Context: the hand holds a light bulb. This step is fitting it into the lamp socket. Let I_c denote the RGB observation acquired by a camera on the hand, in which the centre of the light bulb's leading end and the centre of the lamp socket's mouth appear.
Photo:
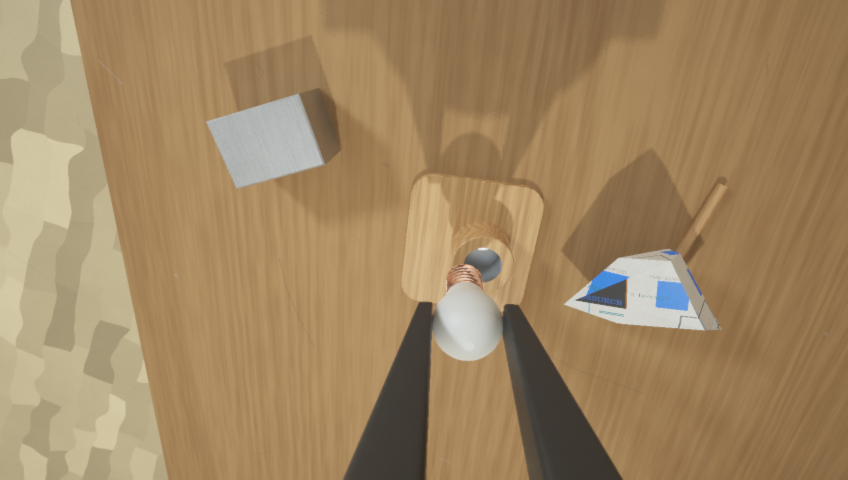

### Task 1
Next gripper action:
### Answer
Tilt the light bulb's back end 3 degrees towards the camera, pivoting on its leading end. Move the light bulb 7.9 mm right and 1.0 mm towards the camera. Then guide it straight in.
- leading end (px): (463, 278)
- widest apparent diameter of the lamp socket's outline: 38 px
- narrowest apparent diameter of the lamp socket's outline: 34 px
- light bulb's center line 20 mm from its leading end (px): (466, 308)
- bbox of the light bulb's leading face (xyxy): [446, 263, 481, 293]
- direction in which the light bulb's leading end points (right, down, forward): [0.03, -0.43, 0.90]
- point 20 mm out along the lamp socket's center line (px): (486, 290)
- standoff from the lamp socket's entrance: 7.5 mm
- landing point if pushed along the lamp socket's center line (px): (463, 270)
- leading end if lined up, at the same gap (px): (484, 274)
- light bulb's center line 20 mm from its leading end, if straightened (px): (465, 306)
